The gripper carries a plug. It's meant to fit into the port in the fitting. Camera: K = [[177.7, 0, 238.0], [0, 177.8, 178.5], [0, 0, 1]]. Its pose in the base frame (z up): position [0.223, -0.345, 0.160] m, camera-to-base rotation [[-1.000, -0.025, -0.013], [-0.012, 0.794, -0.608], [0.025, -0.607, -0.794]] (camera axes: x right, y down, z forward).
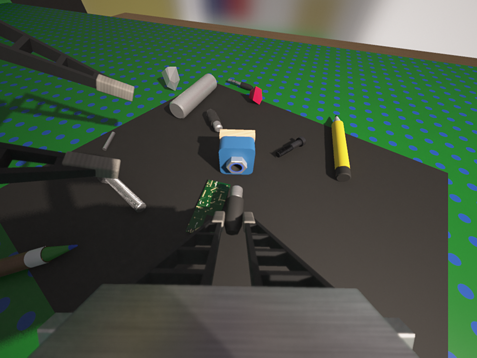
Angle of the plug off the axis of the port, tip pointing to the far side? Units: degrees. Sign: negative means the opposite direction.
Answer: +2.2

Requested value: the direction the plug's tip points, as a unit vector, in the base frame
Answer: [-0.07, -1.00, -0.04]

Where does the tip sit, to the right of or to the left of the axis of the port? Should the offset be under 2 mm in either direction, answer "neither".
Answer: neither

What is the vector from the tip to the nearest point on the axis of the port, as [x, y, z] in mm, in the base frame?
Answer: [0.9, 0.0, -0.2]

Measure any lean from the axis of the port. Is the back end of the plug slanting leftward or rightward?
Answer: It slants leftward.

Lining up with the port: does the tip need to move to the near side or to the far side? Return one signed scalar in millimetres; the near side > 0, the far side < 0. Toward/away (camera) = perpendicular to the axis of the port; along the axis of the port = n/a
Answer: -0.2

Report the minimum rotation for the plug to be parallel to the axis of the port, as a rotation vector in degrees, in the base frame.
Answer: [-2, 0, 4]

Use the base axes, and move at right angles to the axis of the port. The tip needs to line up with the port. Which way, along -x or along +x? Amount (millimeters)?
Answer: 0.9 mm +x
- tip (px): [236, 187]
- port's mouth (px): [236, 167]
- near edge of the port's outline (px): [236, 164]
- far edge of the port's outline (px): [236, 171]
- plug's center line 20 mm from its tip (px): [235, 206]
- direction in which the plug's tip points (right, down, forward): [0.08, -0.77, 0.64]
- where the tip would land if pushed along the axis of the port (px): [237, 167]
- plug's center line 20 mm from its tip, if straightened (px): [236, 206]
